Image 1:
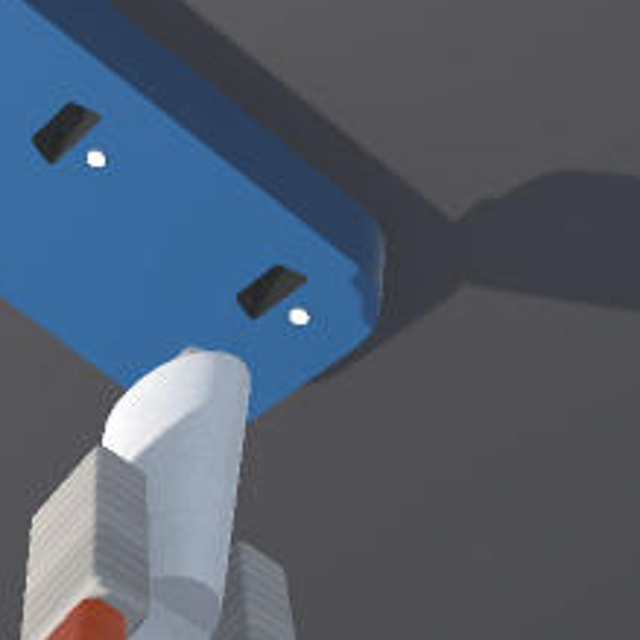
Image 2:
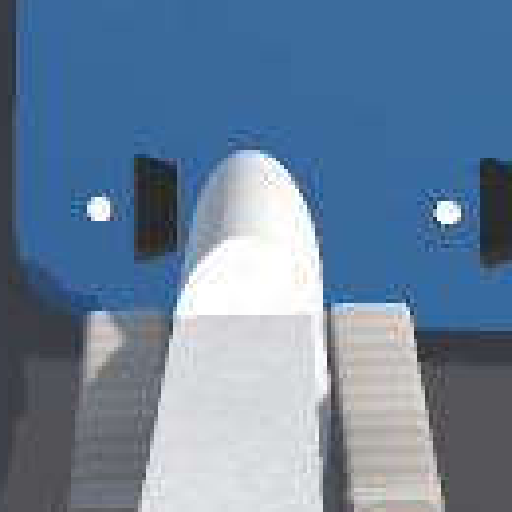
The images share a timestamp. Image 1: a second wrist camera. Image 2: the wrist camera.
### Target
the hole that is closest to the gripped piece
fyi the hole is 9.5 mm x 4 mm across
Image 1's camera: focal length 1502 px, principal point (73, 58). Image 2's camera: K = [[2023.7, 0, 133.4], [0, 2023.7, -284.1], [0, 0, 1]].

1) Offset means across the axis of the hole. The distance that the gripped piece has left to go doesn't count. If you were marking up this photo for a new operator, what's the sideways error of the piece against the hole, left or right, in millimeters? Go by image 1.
Left, 7.1 mm
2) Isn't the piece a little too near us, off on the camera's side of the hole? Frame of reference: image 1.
Yes
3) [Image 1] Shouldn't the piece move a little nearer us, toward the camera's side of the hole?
No
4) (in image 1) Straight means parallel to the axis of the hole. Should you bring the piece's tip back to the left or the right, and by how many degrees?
The right, 2°
